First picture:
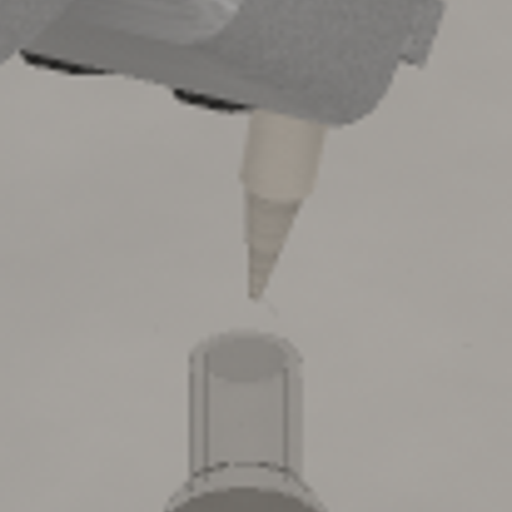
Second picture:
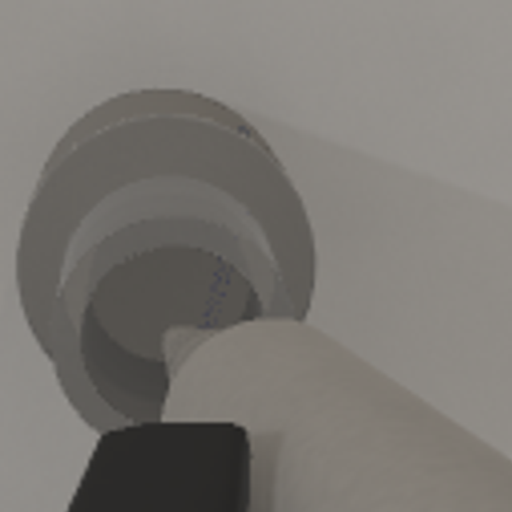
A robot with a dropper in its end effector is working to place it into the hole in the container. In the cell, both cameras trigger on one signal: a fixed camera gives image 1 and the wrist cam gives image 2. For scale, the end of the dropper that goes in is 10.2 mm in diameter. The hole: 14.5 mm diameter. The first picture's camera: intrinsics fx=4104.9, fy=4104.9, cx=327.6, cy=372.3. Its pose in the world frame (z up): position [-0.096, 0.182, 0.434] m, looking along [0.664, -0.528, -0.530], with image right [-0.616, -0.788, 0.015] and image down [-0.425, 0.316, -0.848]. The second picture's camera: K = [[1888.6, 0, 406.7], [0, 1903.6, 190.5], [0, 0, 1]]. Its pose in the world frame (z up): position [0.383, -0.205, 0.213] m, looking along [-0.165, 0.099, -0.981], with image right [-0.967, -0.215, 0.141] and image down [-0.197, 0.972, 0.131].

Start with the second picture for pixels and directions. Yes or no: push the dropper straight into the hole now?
No. Swing the dropper's back end 11° to the left, pivoting on its tip. Shift the dropper 2.2 mm toward the bottom of the picture. Then push it straight in.
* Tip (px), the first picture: [254, 297]
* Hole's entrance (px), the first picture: [245, 360]
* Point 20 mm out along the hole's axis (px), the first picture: [246, 258]
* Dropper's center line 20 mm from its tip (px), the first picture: [272, 203]
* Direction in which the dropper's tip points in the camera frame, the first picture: [-0.16, 0.77, 0.62]
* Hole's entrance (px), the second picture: [174, 337]
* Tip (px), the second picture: [176, 340]
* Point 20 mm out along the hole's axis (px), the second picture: [180, 399]
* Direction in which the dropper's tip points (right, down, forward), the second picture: [-0.33, -0.12, 0.94]
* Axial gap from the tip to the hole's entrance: 11.4 mm
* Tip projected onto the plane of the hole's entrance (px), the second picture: [173, 309]
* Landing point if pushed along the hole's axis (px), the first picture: [254, 354]
